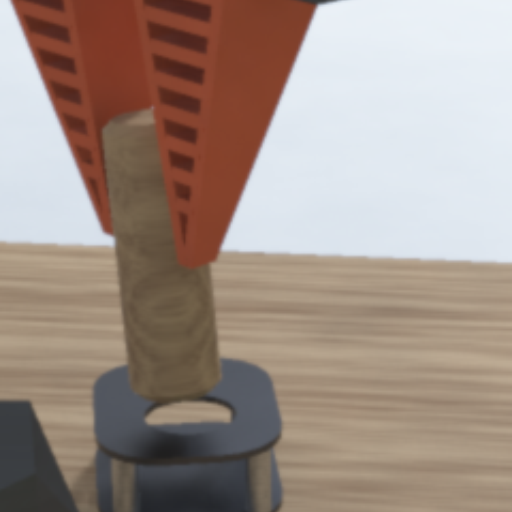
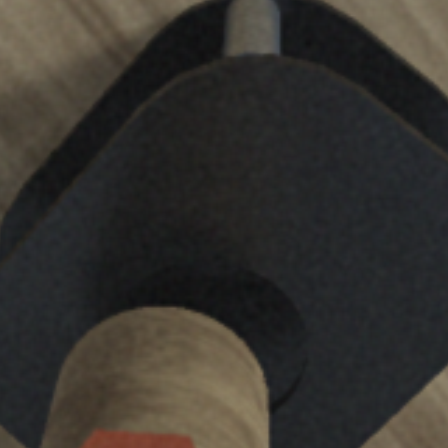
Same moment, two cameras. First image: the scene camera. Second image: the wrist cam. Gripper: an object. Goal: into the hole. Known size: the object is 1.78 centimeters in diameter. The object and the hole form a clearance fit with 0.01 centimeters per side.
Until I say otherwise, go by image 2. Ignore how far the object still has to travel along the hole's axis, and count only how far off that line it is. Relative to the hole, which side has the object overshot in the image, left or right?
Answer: Left
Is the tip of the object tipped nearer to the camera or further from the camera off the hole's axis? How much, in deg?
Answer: Further, 7 degrees
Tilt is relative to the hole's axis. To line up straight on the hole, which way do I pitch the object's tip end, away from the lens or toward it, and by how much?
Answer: Toward the lens, 7°
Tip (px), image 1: (176, 390)
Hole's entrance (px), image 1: (190, 414)
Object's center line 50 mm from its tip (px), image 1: (150, 140)
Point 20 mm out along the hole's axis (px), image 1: (188, 319)
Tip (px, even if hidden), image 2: (163, 391)
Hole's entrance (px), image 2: (206, 349)
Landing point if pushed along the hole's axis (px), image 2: (168, 349)
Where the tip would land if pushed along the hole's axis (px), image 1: (177, 419)
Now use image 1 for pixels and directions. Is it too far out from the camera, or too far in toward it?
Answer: Too far in toward the camera, 2.3 mm.
